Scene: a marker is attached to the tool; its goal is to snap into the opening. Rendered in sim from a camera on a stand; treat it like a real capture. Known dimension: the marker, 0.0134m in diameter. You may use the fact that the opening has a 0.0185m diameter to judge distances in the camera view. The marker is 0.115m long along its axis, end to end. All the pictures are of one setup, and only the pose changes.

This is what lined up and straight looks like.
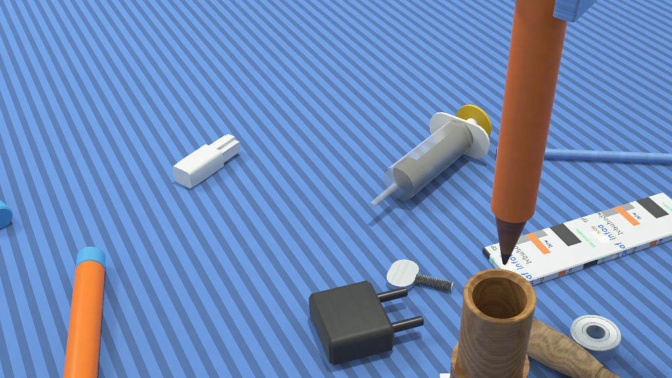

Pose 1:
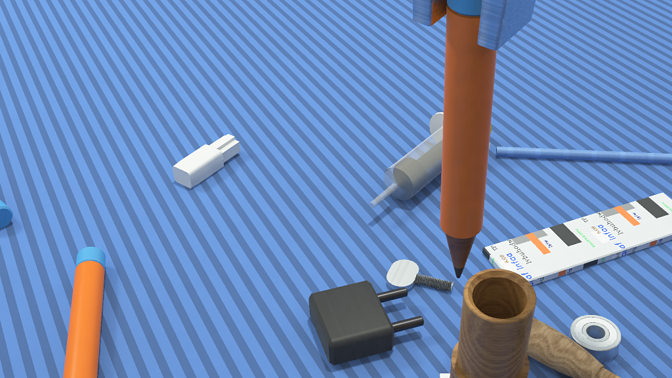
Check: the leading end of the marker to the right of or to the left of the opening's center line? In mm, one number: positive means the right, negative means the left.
-14

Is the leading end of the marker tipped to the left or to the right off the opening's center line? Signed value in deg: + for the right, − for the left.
1
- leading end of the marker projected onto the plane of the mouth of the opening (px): (457, 290)

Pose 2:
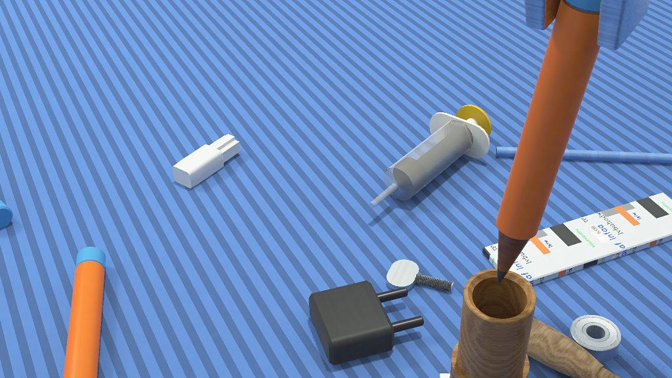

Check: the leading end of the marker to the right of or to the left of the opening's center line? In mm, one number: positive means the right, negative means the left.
-1

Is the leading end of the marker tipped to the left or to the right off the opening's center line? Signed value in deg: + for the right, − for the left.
-7

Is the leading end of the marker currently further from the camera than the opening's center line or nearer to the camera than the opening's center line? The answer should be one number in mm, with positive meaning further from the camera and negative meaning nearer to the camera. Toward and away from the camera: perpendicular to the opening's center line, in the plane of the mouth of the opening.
2
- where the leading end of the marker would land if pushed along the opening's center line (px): (497, 289)

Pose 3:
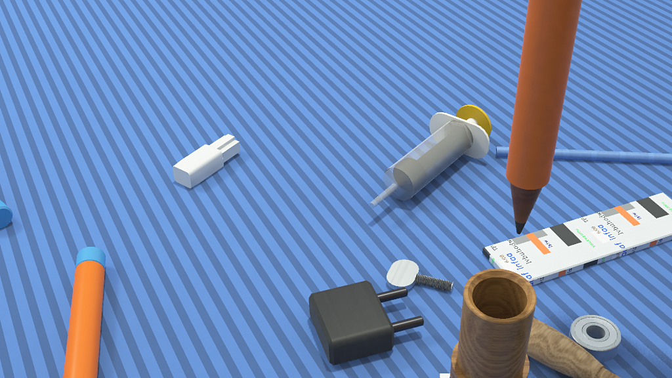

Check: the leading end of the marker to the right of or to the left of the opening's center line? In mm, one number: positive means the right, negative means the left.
3

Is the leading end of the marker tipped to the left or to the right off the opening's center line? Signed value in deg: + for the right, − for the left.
0

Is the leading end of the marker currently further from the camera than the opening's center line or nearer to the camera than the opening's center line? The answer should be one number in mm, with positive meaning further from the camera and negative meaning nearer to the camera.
9
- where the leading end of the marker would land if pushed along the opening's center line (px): (511, 277)

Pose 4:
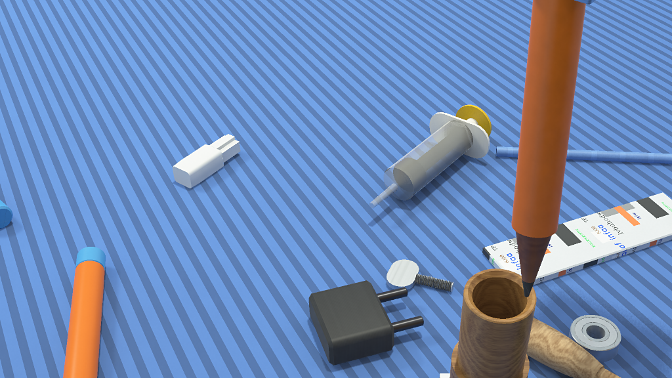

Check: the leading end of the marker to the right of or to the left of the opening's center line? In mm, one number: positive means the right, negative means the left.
8

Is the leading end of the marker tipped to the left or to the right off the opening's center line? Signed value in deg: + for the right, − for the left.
3

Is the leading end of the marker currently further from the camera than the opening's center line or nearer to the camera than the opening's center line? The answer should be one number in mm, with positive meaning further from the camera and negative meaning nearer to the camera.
-14
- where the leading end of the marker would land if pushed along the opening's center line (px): (520, 330)
